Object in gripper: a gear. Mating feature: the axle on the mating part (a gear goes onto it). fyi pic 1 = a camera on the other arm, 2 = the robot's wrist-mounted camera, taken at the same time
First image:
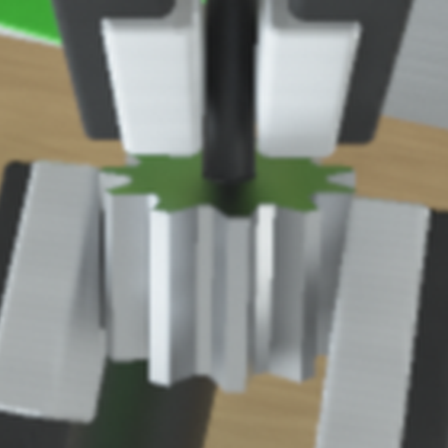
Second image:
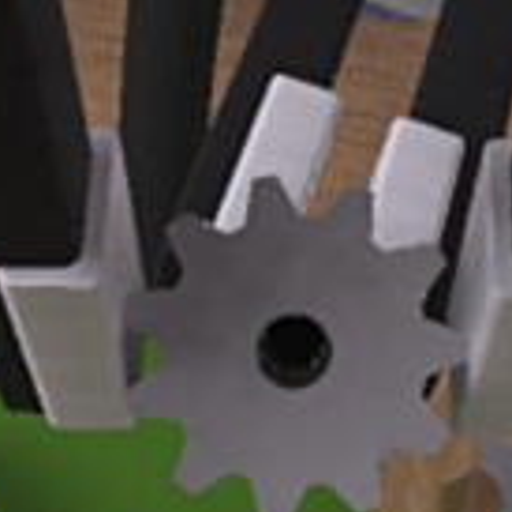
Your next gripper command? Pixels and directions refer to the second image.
It's lined up and straight, so push it straight on.
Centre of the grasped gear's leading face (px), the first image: [228, 174]
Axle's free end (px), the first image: [228, 173]
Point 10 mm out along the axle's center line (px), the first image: [227, 242]
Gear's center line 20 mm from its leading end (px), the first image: [226, 310]
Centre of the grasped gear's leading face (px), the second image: [294, 338]
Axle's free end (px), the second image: [294, 338]
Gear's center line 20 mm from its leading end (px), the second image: [294, 349]
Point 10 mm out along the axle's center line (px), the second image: [294, 343]
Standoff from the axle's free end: 0.2 mm
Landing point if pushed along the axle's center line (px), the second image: [294, 338]
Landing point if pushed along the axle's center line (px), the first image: [228, 173]
